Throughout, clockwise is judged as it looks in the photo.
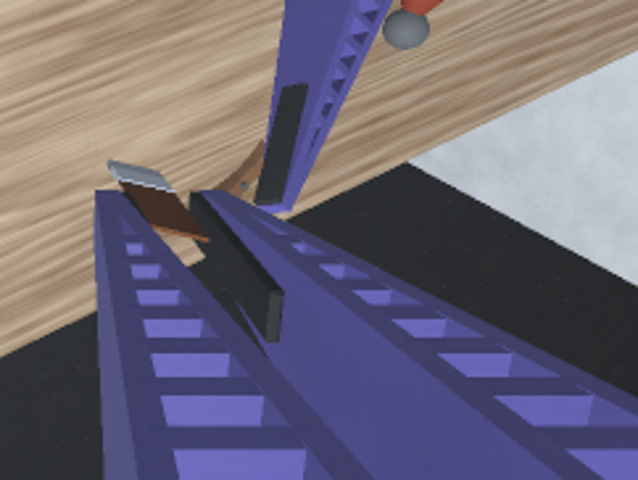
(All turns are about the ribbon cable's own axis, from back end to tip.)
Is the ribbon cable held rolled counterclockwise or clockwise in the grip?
clockwise
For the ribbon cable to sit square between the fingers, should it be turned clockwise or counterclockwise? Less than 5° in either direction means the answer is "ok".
counterclockwise
